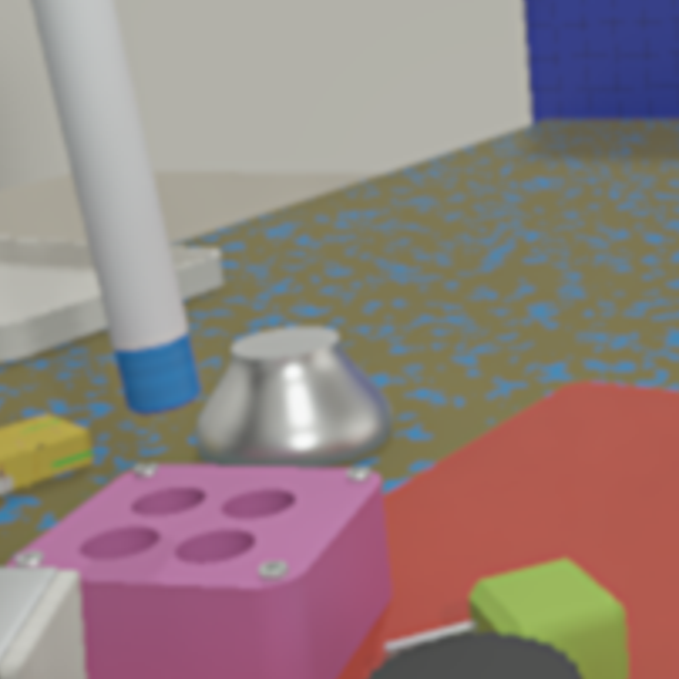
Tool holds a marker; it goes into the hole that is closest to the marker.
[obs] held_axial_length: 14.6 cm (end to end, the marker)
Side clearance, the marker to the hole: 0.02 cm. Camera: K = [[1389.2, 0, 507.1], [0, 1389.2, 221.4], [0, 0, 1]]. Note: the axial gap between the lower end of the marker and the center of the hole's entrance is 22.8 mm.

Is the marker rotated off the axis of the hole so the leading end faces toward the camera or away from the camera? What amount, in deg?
Toward, 2 degrees

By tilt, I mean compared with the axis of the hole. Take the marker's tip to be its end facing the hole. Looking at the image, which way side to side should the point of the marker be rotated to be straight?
Left

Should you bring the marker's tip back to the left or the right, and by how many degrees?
The left, 5°
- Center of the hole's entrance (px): (169, 501)
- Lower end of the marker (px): (165, 402)
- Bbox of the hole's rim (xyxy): [131, 486, 206, 516]
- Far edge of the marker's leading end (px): (164, 394)
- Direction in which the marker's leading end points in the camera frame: [0.17, 0.97, 0.19]
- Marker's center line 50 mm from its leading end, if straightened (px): (135, 171)
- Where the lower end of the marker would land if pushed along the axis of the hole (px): (178, 503)
